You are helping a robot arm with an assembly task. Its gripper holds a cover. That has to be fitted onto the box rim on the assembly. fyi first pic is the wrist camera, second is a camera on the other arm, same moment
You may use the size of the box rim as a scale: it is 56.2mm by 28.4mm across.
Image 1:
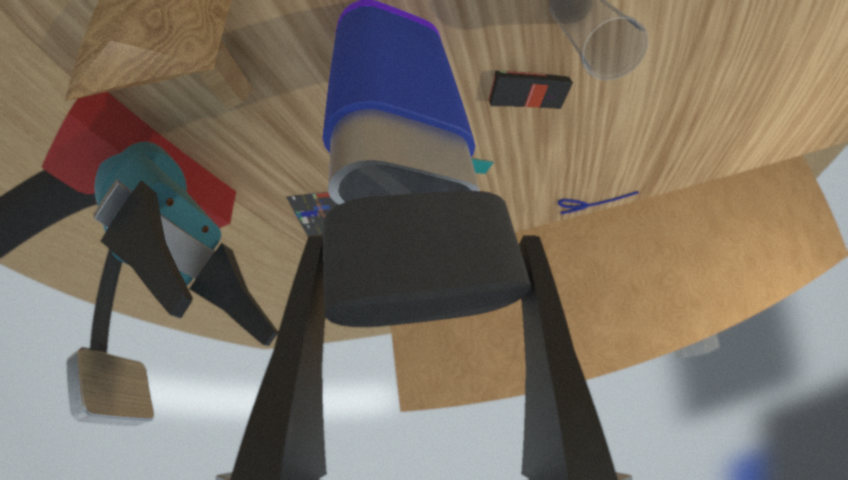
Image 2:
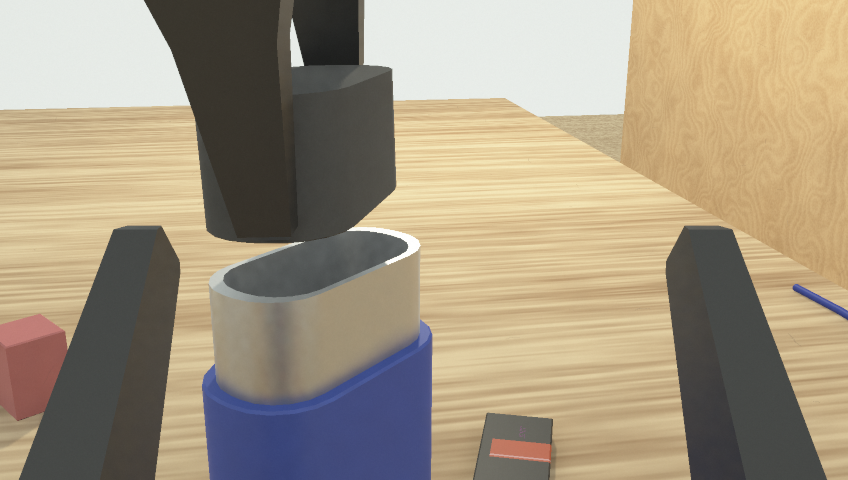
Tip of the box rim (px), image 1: [408, 195]
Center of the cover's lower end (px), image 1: [417, 222]
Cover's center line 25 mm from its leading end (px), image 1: [428, 295]
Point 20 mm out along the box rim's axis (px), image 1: [415, 247]
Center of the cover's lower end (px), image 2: [308, 205]
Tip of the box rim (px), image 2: [321, 260]
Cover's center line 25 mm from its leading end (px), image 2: [301, 95]
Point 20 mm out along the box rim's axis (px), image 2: [318, 176]
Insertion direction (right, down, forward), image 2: [-0.01, 0.95, 0.31]
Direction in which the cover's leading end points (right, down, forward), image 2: [0.03, 0.96, 0.29]
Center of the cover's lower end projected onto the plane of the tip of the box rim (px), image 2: [310, 257]
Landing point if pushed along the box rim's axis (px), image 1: [412, 190]
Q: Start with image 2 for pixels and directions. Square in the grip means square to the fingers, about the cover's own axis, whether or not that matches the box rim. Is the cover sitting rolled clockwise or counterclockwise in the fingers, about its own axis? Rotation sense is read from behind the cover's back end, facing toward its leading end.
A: Clockwise
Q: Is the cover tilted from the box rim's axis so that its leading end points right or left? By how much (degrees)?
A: Right, 2°
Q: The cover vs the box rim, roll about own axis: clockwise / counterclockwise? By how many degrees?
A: Counterclockwise, 23°
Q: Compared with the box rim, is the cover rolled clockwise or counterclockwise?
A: Counterclockwise
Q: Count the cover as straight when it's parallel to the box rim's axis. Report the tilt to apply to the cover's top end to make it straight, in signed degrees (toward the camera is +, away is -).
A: +2°
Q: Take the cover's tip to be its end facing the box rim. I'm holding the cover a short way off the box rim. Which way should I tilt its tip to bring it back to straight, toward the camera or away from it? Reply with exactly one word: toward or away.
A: away
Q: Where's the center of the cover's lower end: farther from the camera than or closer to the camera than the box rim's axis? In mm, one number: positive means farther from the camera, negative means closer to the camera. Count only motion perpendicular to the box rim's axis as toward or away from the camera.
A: 2.3
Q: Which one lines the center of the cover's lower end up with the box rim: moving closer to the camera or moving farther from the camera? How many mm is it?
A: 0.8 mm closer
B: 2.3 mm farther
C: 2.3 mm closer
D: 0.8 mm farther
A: C
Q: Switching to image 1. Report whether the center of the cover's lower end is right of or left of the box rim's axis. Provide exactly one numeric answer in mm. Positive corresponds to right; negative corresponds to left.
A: 1.7
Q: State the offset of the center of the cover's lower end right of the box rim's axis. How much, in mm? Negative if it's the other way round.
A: 1.7
